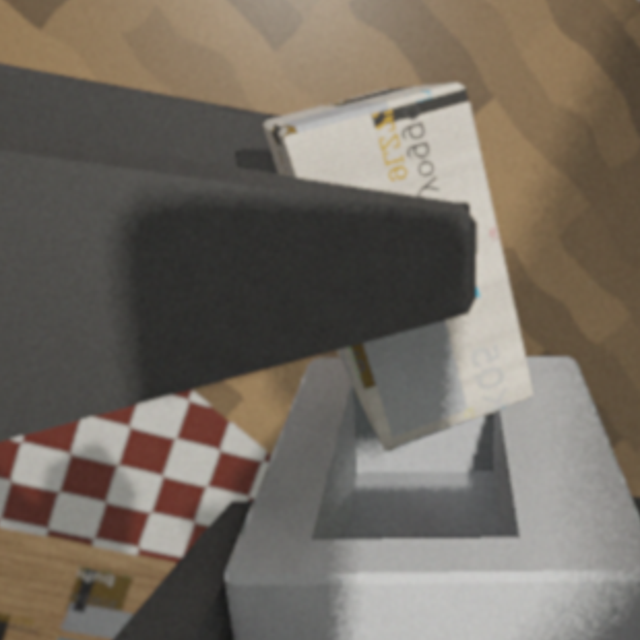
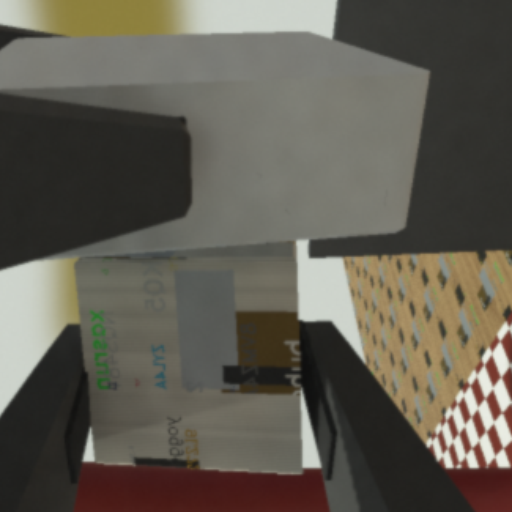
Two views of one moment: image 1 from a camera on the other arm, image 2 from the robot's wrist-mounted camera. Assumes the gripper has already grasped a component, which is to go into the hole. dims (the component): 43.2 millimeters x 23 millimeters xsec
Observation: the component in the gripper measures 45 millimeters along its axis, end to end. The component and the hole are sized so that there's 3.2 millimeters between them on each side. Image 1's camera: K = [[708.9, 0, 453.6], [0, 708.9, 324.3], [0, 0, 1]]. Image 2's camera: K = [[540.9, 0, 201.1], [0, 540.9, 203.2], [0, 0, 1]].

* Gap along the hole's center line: 1.21 cm
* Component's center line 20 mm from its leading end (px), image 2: x=197, y=332
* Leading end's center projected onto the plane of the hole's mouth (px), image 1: x=423, y=435
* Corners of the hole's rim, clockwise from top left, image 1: x=352, y=379, x=495, y=378, x=520, y=537, x=311, y=540
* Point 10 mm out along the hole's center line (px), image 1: x=419, y=392
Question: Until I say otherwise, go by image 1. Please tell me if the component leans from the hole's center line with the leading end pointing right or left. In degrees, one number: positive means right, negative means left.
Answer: +13
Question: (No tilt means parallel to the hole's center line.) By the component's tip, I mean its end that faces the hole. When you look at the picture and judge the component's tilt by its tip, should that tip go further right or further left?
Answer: The tip should go further left.
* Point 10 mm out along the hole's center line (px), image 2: x=178, y=235
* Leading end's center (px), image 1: x=421, y=374
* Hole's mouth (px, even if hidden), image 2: x=177, y=191
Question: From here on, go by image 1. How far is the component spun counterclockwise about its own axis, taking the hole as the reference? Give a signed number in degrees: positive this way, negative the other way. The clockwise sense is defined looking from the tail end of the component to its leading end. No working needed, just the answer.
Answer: +17
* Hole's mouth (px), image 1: x=420, y=444
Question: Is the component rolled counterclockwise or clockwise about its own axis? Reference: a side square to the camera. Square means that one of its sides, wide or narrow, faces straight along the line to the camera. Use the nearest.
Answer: Counterclockwise
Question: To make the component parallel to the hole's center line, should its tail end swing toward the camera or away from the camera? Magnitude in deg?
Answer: 1° toward
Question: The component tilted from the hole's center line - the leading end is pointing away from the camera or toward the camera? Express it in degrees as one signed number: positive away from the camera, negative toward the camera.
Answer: -1
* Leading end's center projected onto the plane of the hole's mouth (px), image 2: x=191, y=189
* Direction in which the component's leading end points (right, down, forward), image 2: [-0.06, -0.98, -0.18]
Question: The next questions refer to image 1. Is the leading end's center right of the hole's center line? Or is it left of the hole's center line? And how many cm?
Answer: 0.05 cm right
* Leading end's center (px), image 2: x=192, y=243
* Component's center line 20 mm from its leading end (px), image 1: x=391, y=264
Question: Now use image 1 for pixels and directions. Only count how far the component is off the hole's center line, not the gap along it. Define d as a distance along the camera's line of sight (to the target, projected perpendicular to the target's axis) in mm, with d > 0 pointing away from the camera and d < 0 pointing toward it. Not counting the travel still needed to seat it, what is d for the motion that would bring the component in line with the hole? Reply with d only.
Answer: -2.8
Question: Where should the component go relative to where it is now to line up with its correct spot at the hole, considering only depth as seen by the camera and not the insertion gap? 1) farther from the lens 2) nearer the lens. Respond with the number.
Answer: 2
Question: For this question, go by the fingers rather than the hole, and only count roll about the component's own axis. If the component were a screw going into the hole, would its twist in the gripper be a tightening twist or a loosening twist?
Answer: It would be a loosening twist of 10 degrees.
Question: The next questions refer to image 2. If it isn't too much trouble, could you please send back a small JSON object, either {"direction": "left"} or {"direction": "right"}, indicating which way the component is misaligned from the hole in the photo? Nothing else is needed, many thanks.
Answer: {"direction": "right"}
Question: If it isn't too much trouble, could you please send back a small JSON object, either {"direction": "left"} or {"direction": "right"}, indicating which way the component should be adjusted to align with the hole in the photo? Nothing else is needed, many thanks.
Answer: {"direction": "left"}
